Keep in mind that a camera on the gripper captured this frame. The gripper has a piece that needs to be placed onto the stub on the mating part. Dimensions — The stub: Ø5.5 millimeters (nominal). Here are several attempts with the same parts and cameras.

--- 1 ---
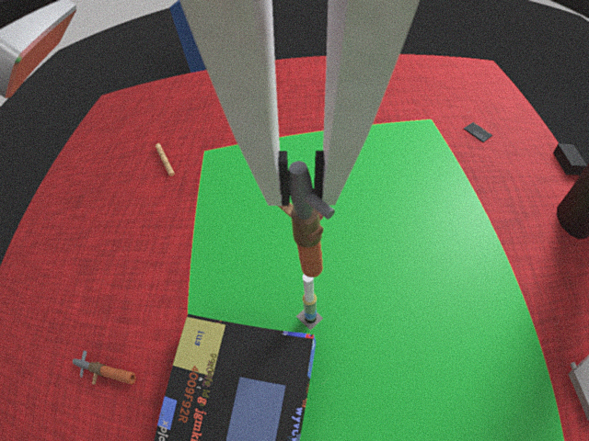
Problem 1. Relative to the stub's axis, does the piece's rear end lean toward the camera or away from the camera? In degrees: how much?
Away, 0.6°

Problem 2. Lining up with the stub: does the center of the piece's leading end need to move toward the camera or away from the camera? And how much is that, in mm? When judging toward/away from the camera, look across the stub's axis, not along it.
Toward, 0.1 mm

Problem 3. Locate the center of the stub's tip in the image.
(308, 277)

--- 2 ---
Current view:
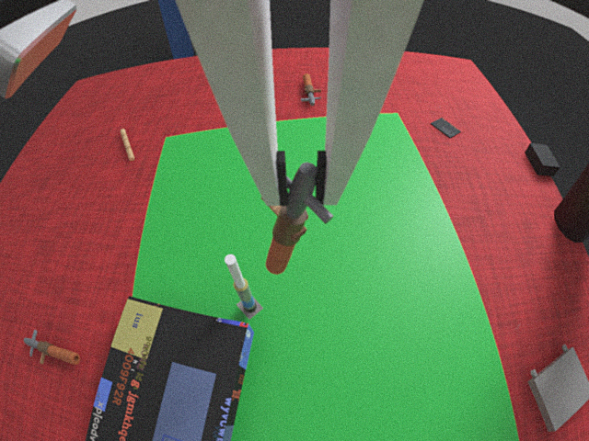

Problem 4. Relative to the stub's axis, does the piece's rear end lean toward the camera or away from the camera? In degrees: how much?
Toward, 3.3°

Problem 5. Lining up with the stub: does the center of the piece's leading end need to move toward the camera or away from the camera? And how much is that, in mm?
Away, 9.6 mm

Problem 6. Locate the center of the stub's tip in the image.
(230, 259)

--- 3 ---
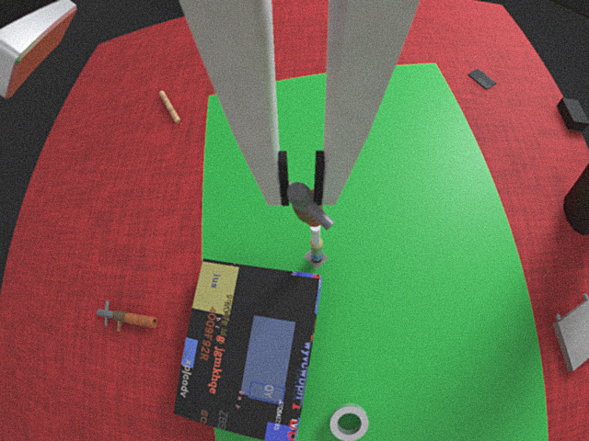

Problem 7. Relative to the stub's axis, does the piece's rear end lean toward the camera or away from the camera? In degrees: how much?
Toward, 13.1°

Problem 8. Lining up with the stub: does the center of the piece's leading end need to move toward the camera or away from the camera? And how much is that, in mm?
Away, 1.4 mm

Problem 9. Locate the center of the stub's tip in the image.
(315, 226)
